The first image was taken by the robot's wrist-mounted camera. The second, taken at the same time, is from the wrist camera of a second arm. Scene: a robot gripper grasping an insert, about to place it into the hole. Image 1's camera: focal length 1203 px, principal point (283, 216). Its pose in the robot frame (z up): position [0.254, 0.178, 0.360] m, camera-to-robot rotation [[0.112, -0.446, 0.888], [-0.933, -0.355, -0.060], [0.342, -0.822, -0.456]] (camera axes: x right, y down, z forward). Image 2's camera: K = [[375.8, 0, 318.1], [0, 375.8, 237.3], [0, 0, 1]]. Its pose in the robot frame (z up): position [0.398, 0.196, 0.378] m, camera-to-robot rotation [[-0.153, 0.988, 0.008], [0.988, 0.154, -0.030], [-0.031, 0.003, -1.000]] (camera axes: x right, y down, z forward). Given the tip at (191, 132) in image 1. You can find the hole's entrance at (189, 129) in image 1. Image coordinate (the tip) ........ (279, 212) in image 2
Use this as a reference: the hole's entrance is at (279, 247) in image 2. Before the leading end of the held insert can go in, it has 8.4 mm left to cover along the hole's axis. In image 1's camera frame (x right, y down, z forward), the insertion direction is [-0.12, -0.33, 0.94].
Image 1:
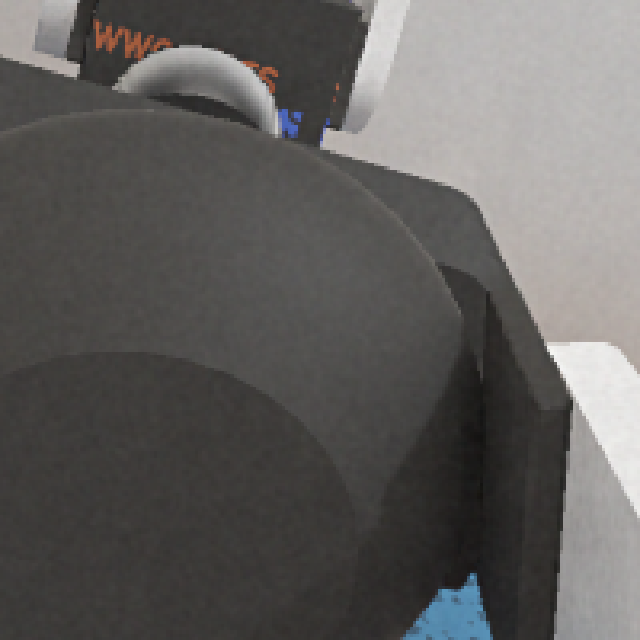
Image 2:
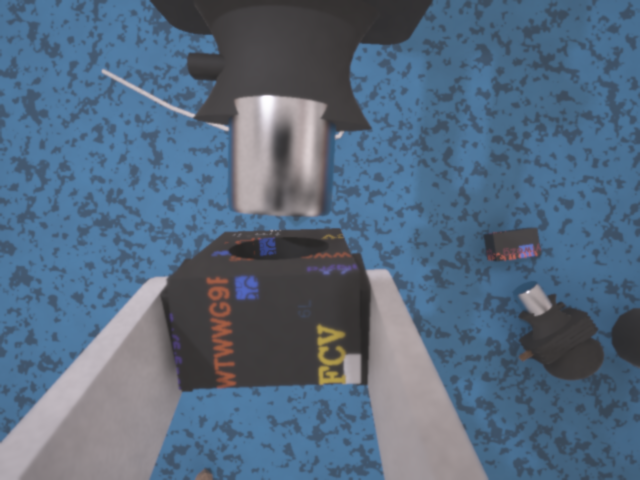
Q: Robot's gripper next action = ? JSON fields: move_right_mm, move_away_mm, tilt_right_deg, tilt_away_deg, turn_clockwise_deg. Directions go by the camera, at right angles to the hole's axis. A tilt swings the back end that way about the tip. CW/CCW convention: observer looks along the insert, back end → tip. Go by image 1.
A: {"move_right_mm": -0.2, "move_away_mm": 1.9, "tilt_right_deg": 6, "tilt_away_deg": -2, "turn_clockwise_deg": 0}
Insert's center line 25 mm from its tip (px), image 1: (180, 202)
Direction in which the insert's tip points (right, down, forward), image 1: [-0.02, -0.37, 0.93]
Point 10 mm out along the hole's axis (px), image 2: (277, 204)
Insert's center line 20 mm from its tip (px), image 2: (283, 119)
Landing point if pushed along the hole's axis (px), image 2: (281, 248)
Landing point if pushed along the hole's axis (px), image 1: (188, 115)
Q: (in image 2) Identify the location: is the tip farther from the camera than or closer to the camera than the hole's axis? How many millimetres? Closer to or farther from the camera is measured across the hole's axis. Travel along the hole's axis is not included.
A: 2 mm closer
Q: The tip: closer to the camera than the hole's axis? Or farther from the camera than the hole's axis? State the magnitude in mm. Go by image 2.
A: 2 mm closer
